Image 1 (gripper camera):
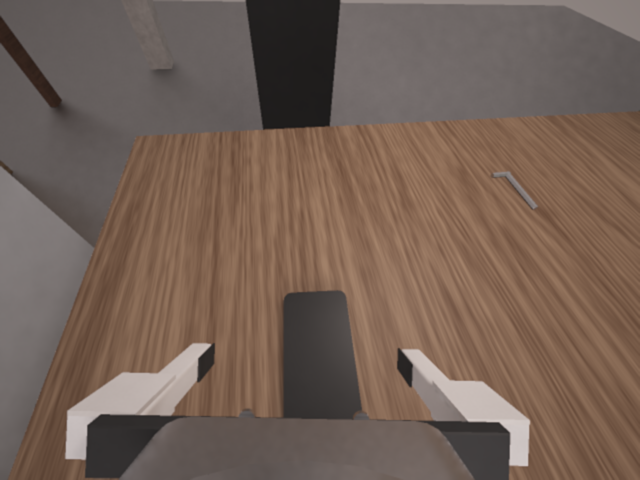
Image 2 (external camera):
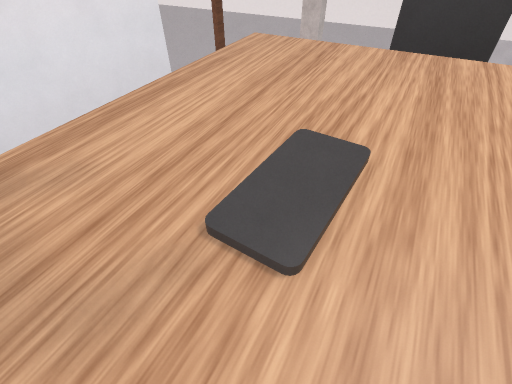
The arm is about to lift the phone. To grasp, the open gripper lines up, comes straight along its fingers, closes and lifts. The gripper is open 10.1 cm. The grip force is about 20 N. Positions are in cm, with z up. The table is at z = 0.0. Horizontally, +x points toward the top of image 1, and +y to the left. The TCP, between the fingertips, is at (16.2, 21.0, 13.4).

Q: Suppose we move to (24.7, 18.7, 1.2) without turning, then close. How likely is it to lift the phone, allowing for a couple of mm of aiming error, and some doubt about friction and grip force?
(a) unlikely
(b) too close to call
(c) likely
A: a

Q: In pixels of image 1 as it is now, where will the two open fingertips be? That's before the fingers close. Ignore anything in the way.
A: (282, 298) and (373, 301)

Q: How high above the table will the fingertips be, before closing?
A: 1.2 cm
